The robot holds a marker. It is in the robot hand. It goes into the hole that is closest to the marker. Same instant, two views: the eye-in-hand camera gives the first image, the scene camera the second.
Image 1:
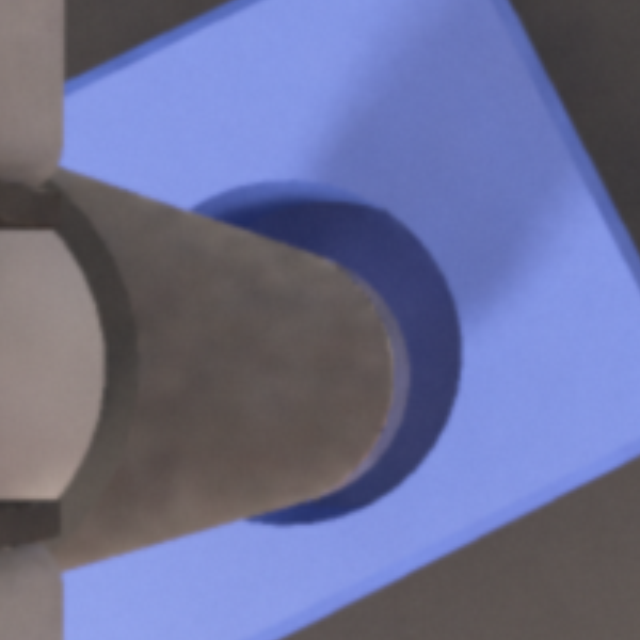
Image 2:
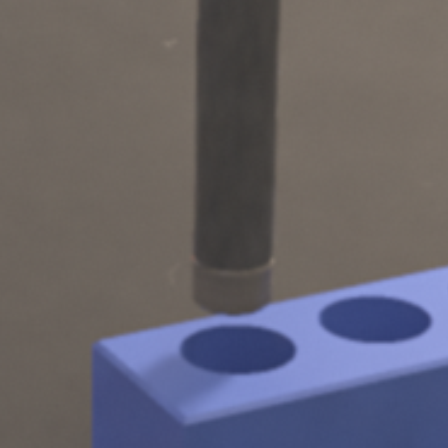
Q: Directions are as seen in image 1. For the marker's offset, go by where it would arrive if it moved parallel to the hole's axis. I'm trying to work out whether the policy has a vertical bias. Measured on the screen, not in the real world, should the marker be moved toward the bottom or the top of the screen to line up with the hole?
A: Top
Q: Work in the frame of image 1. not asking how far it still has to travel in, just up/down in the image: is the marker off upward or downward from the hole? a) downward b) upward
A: a
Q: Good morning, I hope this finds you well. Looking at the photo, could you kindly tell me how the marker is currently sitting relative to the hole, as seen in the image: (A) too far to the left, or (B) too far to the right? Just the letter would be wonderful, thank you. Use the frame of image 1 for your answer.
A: B
